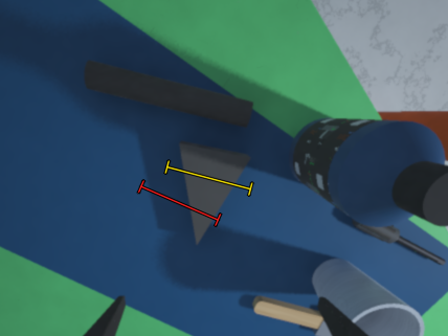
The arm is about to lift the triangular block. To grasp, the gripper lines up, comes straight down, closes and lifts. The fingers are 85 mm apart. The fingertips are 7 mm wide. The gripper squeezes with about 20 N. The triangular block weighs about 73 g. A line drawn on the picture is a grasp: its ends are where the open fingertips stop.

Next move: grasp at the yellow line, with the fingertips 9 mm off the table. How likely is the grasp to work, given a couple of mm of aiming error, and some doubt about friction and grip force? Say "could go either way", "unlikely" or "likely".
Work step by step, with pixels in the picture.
Open fingertips: (167, 167) and (250, 189)
Way in: clear.
The fingers overlap it by 17 mm from their tips.
Width at the pads: 48 mm
Once gripped, the pads press on it about 20° from head-on.
Weight: about 73 g
Center of mass: (208, 182), 3 mm horizontally from the middle of where it's gripped
The pads can hold that.
Answer: likely
